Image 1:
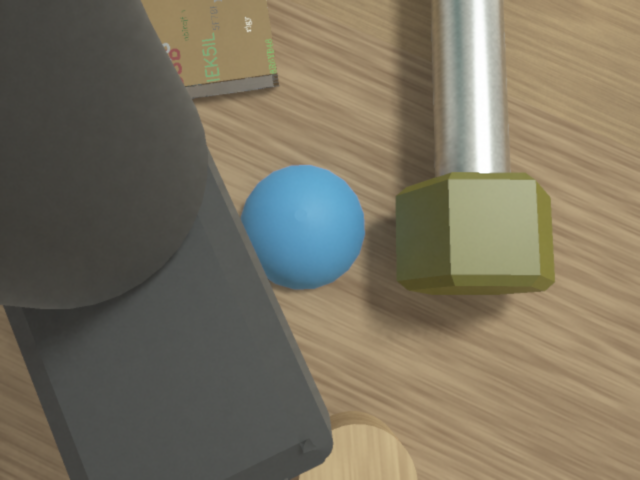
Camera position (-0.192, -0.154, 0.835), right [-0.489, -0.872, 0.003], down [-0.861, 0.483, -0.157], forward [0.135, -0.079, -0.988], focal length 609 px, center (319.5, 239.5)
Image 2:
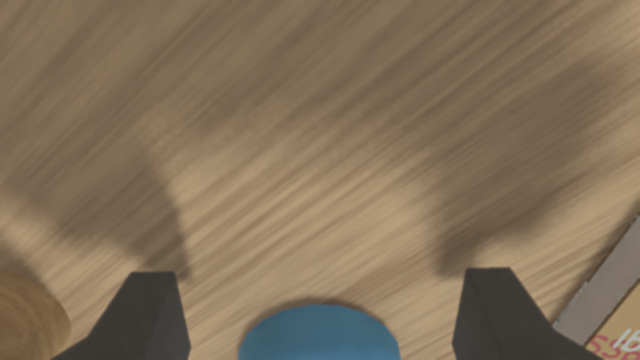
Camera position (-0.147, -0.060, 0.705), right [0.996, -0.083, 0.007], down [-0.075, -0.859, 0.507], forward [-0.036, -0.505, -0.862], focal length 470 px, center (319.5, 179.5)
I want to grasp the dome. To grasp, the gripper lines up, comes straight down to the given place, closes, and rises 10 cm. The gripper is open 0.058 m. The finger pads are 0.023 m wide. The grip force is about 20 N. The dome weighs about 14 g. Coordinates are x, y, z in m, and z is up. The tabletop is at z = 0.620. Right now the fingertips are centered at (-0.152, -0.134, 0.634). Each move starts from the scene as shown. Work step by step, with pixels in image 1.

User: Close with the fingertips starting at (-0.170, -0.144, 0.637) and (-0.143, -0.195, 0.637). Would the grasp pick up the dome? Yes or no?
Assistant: Open fingertips: (256, 291) and (354, 147)
Their height above the table: 0.017 m
Way in: clear.
The fingers overlap it by 0.005 m from their tips.
They meet a corner or a slope.
That's too steep for friction to hold.
Answer: No

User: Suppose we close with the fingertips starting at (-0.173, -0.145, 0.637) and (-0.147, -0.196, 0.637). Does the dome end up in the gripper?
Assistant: Open fingertips: (264, 300) and (362, 156)
Their height above the table: 0.017 m
Way in: clear.
The fingers overlap it by 0.006 m from their tips.
They meet a corner or a slope.
That's too steep for friction to hold.
Answer: No
